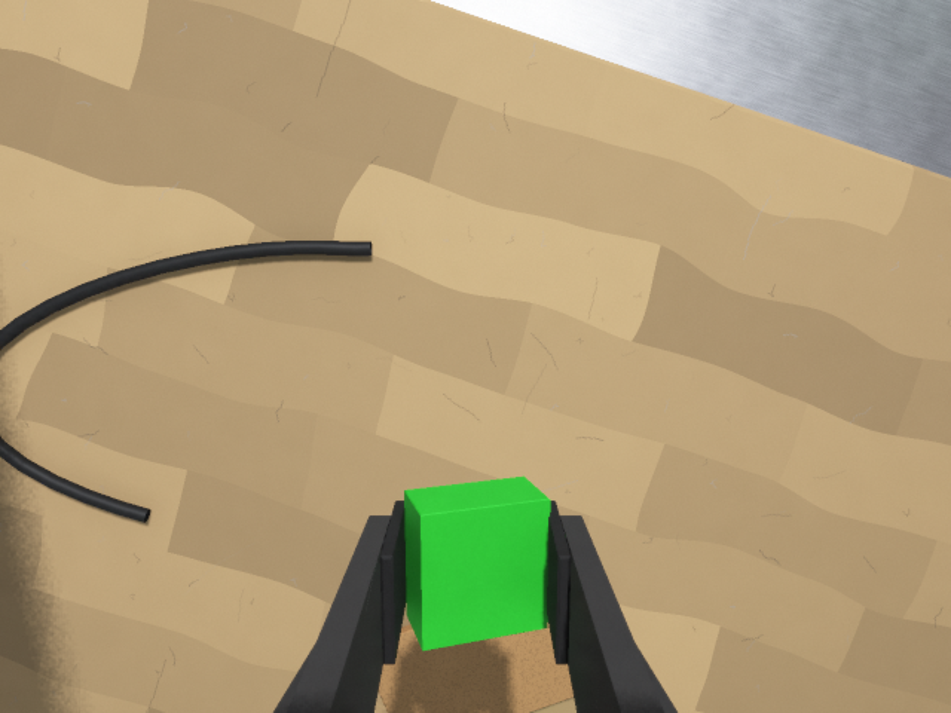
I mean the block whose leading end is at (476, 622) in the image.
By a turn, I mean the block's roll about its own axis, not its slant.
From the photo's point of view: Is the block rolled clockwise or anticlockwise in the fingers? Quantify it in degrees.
Anticlockwise, 18 degrees
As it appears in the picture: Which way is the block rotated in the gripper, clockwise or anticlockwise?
Anticlockwise
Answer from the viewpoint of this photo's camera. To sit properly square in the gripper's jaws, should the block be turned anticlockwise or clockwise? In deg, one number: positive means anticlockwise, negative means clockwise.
-18
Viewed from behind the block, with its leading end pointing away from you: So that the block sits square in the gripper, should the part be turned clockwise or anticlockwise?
Clockwise
